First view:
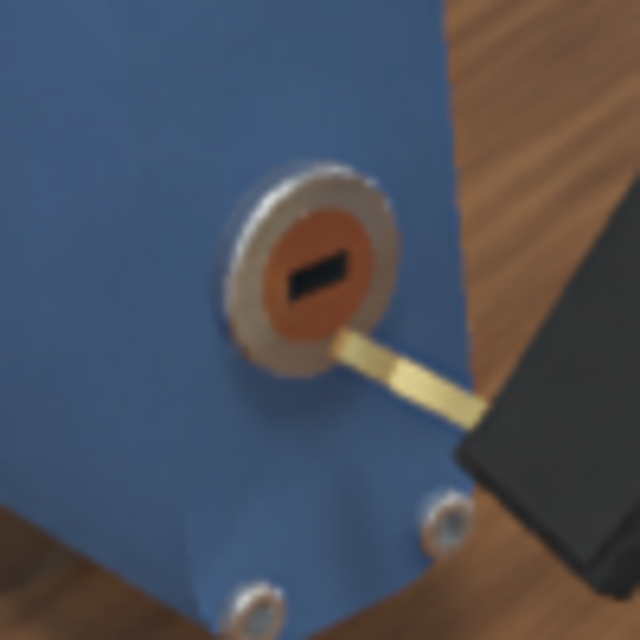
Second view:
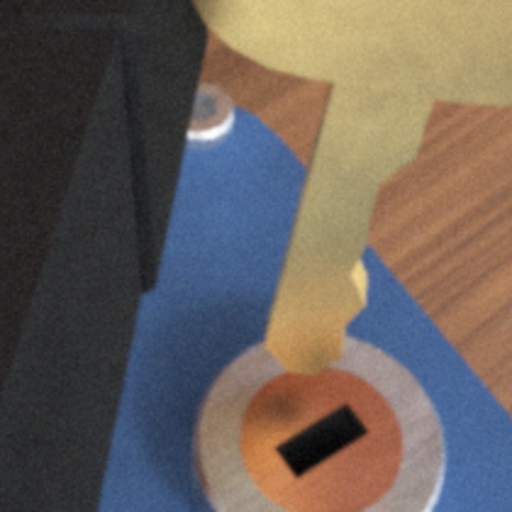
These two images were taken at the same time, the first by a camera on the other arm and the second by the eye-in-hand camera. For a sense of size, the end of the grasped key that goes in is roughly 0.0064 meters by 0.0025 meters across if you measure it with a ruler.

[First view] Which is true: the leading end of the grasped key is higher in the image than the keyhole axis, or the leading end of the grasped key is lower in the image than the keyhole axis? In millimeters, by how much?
lower, 4 mm

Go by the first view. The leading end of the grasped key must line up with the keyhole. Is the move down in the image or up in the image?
up

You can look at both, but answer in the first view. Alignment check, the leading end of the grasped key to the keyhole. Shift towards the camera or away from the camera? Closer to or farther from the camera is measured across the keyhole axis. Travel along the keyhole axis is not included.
towards

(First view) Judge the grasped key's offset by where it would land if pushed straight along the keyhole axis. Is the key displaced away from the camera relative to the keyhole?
Yes

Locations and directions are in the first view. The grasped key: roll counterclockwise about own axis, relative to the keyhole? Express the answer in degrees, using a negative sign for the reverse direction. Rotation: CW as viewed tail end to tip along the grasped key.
-41

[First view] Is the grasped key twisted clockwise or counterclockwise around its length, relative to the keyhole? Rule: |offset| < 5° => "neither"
clockwise
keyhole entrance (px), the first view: (318, 275)
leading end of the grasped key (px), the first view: (342, 343)
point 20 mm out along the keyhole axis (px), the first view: (470, 355)
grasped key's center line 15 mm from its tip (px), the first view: (456, 404)
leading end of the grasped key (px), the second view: (302, 359)
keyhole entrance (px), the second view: (322, 440)
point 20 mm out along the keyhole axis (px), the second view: (371, 290)
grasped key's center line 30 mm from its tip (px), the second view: (376, 107)
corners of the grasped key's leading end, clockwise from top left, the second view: (291, 342), (316, 346), (313, 375), (288, 371)
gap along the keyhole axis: 4 mm
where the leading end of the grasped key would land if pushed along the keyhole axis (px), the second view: (294, 385)
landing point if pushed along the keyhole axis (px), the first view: (315, 328)

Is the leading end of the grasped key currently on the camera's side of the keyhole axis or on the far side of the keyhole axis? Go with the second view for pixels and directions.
far side

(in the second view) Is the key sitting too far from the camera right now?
Yes
